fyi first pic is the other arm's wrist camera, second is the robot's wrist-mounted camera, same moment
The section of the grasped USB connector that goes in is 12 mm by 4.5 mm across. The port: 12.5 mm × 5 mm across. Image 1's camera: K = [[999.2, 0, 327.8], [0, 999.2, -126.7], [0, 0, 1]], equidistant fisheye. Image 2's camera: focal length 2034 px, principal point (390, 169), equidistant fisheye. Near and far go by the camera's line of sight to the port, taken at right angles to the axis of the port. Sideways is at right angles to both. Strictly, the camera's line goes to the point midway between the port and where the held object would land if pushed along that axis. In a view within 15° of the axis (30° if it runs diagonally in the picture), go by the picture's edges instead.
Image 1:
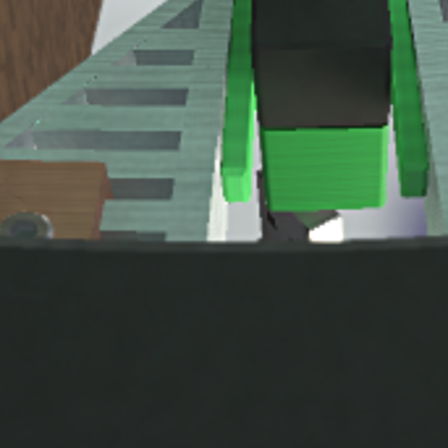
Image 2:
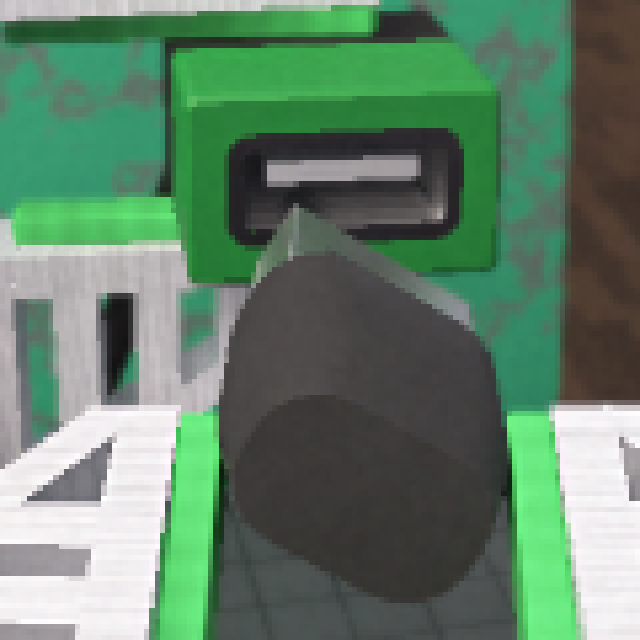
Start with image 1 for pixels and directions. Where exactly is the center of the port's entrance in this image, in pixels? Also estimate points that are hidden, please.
(323, 139)
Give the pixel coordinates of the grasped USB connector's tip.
(297, 192)
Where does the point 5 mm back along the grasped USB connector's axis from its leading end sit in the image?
(299, 222)
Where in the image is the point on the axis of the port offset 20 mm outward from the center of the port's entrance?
(326, 242)
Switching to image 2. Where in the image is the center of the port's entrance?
(345, 187)
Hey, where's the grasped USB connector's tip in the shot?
(363, 285)
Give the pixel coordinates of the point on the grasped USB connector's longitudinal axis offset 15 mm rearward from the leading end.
(363, 382)
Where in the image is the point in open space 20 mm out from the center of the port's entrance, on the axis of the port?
(399, 296)
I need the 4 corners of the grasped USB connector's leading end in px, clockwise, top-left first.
(294, 201), (471, 304), (431, 365), (254, 265)
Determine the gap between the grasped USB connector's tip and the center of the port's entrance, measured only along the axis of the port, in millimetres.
9.1
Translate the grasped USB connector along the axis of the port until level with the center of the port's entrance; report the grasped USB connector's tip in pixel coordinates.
(341, 236)
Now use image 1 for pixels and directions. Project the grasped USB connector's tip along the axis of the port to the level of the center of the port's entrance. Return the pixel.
(294, 141)
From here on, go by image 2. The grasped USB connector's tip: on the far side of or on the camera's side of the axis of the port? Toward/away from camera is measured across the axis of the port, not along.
far side
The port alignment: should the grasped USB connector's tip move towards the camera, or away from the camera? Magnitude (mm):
2.8 mm towards
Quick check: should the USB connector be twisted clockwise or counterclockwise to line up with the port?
counterclockwise
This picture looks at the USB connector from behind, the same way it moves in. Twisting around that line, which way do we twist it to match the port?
Counterclockwise.
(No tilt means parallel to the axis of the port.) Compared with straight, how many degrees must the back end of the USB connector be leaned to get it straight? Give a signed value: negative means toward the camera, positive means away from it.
+4°
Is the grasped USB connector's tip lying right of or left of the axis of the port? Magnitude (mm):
1.5 mm left
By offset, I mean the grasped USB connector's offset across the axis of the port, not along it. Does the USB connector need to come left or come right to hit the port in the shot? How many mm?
Right, 1.5 mm
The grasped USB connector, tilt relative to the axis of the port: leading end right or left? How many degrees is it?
8 deg right
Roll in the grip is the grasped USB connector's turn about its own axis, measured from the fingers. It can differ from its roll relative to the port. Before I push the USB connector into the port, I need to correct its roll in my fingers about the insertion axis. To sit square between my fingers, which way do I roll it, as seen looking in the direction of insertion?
Counterclockwise
